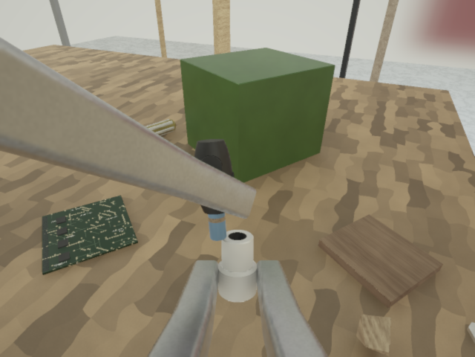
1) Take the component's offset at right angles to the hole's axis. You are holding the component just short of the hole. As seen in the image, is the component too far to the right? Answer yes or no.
No
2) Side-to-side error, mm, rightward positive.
-7.1 mm
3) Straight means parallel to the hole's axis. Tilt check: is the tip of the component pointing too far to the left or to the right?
right
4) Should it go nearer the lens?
No
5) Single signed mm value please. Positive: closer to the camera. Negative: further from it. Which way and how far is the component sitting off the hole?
2.7
